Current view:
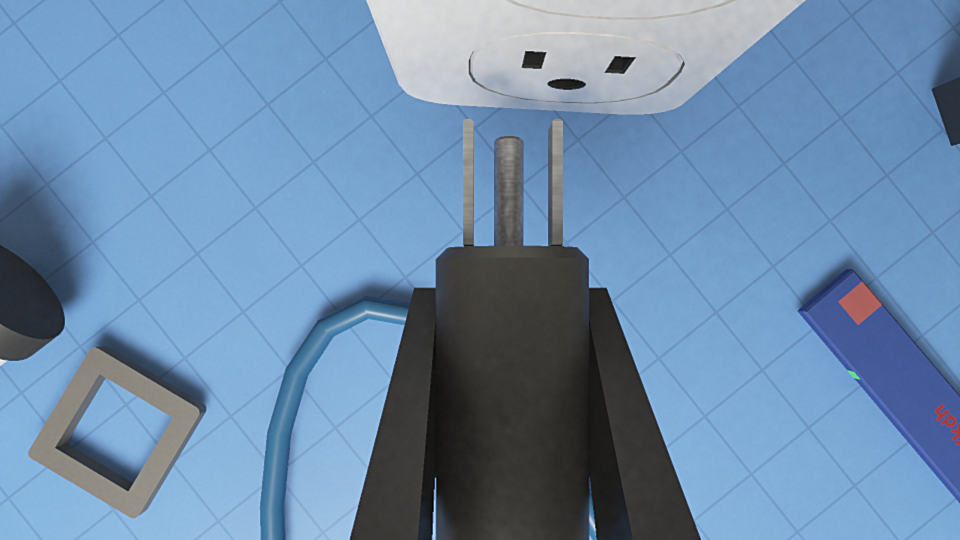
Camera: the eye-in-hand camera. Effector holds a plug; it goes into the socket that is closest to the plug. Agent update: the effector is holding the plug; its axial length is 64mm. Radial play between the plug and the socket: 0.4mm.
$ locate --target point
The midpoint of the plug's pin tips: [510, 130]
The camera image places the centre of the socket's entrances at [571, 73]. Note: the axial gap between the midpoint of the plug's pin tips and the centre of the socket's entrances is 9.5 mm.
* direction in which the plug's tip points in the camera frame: [0.00, -1.00, 0.01]
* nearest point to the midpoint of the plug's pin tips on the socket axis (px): [568, 134]

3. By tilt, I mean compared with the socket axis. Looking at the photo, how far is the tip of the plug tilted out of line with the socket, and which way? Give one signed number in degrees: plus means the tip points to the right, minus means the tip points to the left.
-3.1°

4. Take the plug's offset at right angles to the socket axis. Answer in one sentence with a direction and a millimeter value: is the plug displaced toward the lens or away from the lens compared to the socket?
It is displaced 1.1 mm toward the lens.

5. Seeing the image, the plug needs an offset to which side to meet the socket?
The right

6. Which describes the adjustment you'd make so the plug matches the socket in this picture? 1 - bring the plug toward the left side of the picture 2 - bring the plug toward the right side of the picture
2
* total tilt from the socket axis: 3.2 degrees
